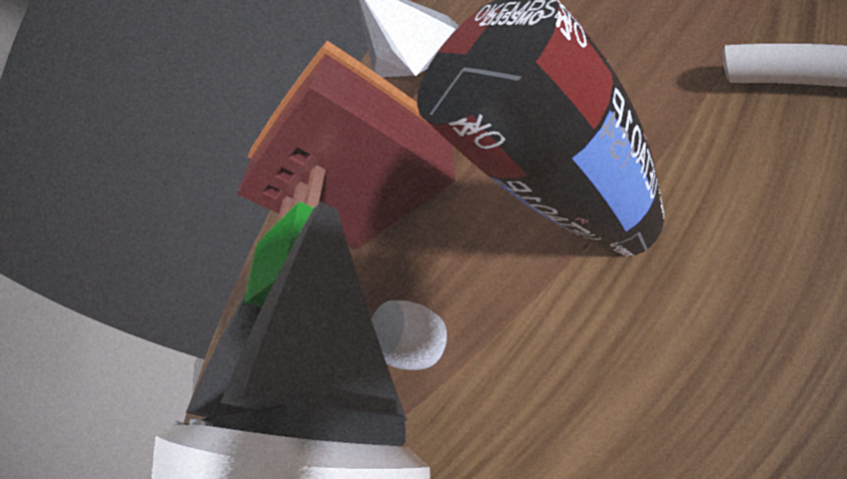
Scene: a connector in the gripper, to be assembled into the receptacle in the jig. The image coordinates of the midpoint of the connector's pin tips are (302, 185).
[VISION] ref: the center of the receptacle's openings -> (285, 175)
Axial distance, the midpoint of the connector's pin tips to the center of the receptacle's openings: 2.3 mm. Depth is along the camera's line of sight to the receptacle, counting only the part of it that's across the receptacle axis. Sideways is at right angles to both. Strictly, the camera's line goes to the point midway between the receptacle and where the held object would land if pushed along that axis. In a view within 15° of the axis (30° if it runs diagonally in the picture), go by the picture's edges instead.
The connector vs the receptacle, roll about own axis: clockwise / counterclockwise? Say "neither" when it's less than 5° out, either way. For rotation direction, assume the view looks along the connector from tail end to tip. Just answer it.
neither
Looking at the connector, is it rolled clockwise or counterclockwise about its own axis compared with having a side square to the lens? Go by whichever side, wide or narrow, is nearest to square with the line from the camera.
Clockwise
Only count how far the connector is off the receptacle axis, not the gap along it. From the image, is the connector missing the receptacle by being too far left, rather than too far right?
No
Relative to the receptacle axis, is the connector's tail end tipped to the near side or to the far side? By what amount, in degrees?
Far side, 5.1°
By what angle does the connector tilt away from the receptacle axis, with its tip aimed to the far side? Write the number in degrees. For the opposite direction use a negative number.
-5.1
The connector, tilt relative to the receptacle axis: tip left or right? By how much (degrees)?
Left, 1.1°
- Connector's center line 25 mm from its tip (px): (288, 247)
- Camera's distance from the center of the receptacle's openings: 13.4 cm
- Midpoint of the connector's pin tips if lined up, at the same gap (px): (283, 180)
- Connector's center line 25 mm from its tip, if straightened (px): (288, 244)
